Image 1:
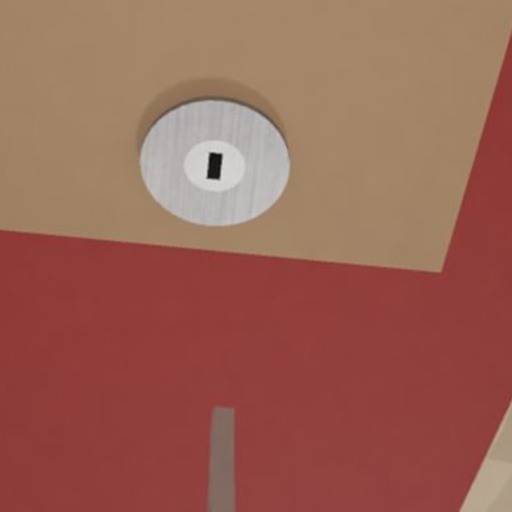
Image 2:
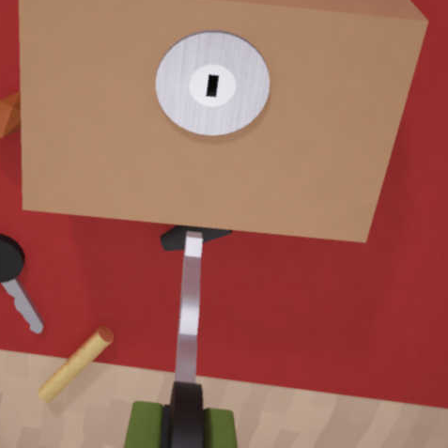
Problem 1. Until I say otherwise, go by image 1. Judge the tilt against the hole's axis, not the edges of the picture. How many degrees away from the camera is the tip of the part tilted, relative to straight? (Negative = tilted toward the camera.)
11°

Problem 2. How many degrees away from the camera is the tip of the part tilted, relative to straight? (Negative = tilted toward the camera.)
11°

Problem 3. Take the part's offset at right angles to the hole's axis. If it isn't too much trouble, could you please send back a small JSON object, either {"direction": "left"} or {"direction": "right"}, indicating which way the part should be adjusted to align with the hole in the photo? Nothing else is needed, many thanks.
{"direction": "left"}

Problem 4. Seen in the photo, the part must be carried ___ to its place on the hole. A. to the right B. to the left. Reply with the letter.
B

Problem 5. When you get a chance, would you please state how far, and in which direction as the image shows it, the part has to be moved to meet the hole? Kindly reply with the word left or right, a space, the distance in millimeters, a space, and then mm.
left 4 mm
